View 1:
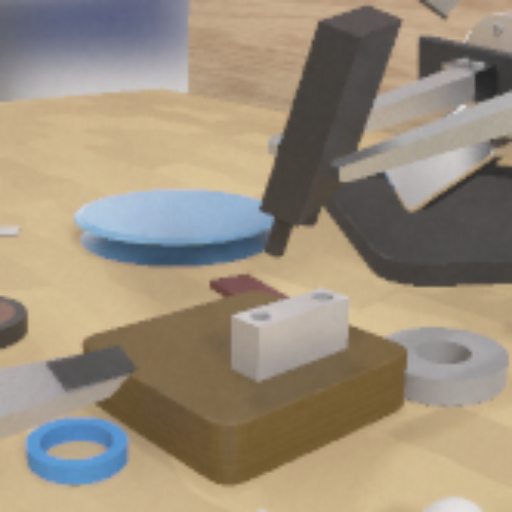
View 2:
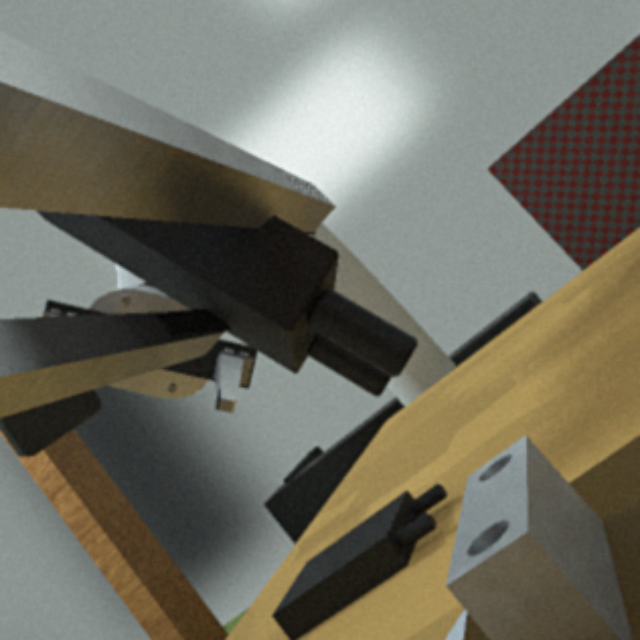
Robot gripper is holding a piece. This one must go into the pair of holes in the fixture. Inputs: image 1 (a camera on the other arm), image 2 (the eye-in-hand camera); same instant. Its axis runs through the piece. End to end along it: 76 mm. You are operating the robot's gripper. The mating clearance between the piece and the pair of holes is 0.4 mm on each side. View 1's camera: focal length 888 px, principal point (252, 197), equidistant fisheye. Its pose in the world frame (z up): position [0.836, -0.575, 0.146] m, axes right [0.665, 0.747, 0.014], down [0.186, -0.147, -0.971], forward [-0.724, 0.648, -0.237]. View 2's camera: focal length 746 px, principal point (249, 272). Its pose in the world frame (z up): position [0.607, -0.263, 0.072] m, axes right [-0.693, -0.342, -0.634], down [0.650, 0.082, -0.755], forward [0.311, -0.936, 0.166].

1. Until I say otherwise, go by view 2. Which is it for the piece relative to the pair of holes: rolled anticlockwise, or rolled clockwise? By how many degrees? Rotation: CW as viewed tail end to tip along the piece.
anticlockwise, 25 degrees
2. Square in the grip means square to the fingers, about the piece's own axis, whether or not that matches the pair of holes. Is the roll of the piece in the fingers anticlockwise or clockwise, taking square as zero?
anticlockwise
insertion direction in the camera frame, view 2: [0.63, 0.76, -0.17]
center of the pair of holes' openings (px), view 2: (492, 498)
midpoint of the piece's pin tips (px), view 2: (397, 373)
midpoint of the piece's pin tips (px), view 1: (290, 237)
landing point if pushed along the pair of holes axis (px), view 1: (288, 305)
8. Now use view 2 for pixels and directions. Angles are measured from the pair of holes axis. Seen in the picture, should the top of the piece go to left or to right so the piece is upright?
right
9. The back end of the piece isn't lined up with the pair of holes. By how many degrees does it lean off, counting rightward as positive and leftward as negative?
-19°
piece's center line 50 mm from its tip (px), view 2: (140, 220)
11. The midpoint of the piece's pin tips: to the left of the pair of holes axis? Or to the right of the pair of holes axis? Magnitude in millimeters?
right, 2 mm
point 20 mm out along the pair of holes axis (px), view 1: (294, 249)
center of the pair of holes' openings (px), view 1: (292, 306)
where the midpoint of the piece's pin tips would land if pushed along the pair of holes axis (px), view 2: (499, 492)
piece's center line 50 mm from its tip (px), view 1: (337, 97)
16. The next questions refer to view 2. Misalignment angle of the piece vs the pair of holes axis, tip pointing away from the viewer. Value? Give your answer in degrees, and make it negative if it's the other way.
-2
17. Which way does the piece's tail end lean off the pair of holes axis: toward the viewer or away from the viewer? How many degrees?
away, 2 degrees
